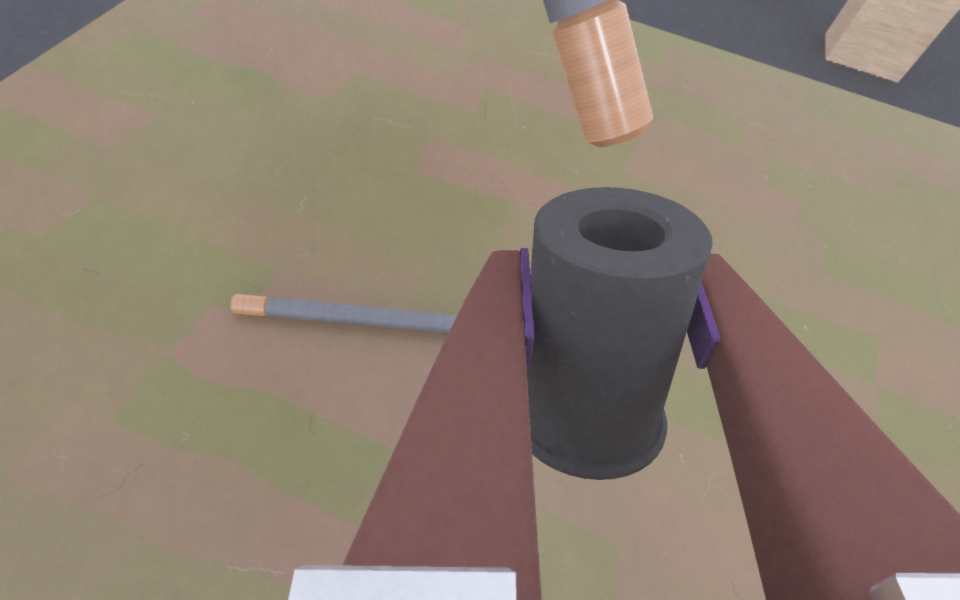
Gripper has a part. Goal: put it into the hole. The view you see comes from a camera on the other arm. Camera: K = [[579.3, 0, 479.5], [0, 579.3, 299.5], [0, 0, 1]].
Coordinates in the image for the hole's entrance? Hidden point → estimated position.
[622, 225]
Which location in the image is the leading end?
[620, 137]
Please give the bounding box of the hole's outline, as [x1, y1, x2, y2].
[578, 204, 666, 248]
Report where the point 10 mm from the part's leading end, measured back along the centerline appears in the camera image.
[595, 46]
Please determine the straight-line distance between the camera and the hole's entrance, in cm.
7.5 cm
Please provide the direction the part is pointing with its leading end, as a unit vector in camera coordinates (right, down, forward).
[0.35, 0.85, 0.39]
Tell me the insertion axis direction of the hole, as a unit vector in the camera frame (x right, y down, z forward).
[-0.01, 0.80, 0.61]
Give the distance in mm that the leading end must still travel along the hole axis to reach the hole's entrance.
11.5 mm
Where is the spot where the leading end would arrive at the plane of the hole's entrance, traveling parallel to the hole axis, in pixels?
[605, 225]
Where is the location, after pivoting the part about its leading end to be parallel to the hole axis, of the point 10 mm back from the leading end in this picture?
[635, 43]
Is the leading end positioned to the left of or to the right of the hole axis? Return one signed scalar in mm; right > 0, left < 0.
-1.9
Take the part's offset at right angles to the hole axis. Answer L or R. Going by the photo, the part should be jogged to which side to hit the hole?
R
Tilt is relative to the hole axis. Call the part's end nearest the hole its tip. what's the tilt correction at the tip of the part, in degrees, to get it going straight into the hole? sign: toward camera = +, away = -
-6.6°
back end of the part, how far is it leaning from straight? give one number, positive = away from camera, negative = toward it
+6.6°
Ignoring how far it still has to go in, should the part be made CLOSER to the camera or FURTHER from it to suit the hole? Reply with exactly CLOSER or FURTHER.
FURTHER
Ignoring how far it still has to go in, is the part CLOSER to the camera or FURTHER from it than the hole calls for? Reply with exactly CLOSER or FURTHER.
CLOSER
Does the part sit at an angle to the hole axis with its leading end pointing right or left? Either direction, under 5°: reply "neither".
Right
